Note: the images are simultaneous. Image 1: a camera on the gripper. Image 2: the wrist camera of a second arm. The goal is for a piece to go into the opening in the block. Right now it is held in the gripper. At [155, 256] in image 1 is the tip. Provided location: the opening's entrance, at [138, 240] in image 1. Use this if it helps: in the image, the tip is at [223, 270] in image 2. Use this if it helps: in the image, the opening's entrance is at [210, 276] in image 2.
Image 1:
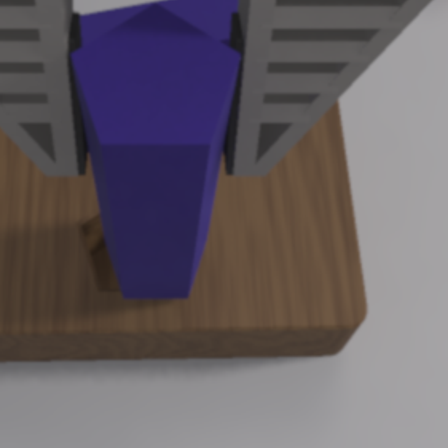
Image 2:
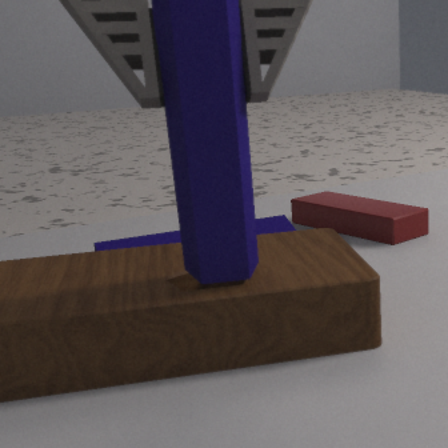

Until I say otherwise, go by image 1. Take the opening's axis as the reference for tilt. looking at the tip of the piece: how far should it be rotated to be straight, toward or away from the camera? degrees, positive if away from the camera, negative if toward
-5°
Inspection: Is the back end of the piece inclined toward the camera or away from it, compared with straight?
The back end is inclined 5° toward the camera.
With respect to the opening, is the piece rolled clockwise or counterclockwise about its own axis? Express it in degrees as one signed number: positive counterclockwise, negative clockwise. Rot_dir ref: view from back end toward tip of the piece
-1
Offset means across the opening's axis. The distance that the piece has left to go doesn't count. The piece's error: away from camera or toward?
Toward the camera.
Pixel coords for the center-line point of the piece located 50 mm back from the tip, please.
[155, 149]
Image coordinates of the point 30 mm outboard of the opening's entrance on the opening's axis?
[133, 171]
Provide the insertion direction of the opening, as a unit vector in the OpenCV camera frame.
[0.01, 0.44, 0.90]
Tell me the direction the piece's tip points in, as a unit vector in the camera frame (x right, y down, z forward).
[0.00, 0.37, 0.93]
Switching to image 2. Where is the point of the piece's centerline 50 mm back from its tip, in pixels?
[204, 83]
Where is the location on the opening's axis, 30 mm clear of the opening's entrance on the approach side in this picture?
[197, 170]
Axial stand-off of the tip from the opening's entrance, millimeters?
2.8 mm
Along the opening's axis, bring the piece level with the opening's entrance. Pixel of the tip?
[224, 279]
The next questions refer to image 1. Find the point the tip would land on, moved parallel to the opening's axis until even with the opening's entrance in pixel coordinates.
[155, 261]
